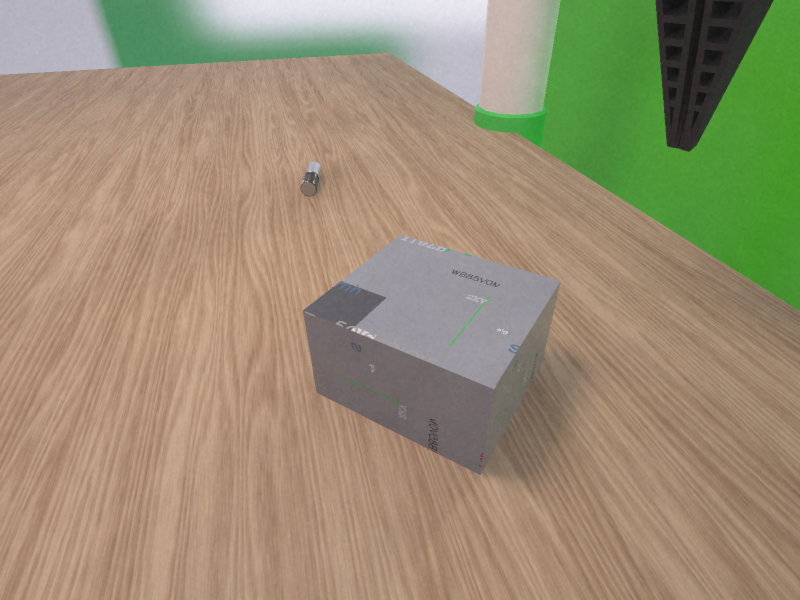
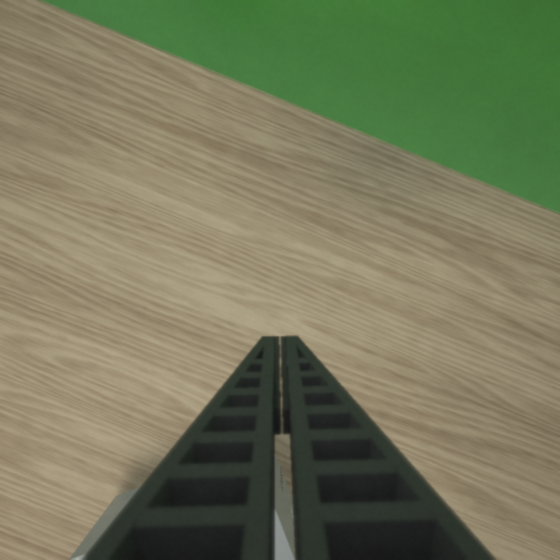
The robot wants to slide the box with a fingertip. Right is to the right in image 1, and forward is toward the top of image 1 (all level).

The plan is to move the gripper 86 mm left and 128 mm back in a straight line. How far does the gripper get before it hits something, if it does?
All the way
